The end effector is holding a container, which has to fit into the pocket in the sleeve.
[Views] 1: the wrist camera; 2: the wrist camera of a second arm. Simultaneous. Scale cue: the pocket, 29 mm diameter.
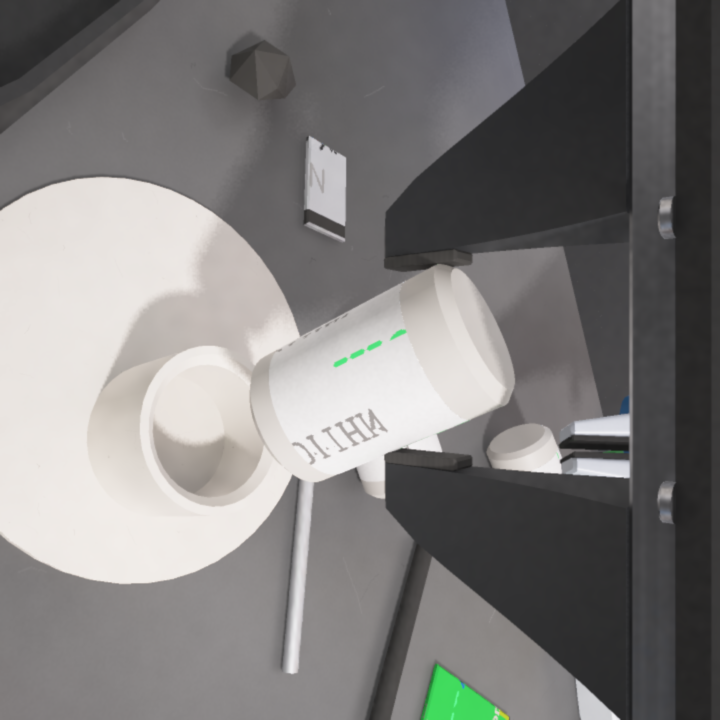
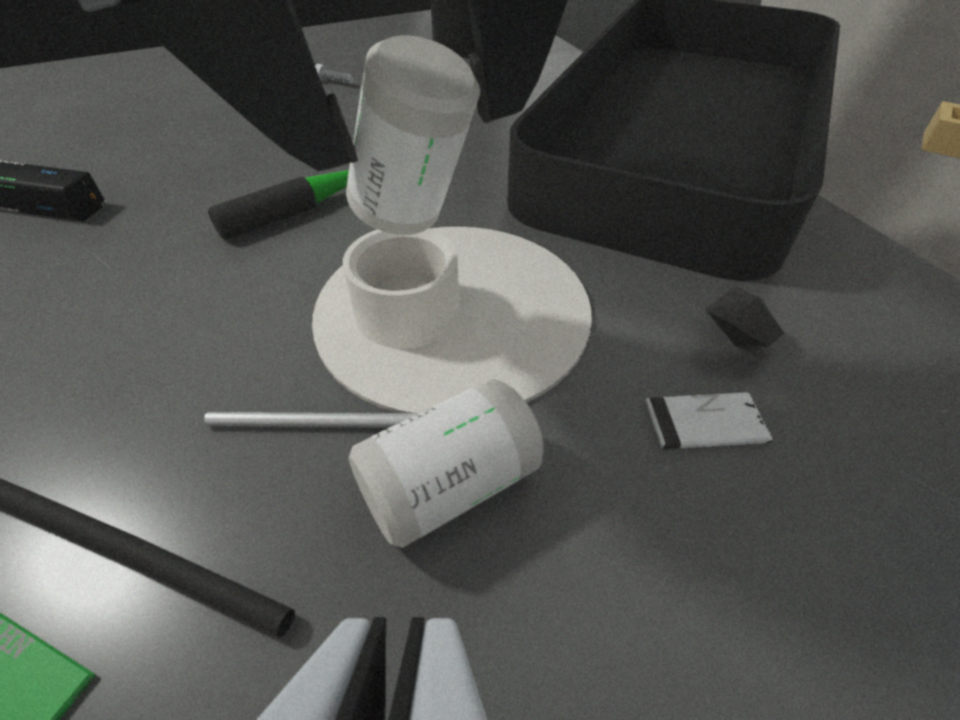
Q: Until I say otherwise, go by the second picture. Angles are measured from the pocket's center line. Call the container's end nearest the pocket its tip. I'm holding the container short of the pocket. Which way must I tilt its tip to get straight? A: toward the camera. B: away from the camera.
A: A
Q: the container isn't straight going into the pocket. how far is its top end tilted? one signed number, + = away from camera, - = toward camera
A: -14°
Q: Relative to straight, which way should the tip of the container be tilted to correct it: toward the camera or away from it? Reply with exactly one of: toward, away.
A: toward
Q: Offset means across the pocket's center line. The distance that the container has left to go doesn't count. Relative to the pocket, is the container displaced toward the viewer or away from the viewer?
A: Toward the viewer
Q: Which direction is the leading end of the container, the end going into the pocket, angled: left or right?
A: left
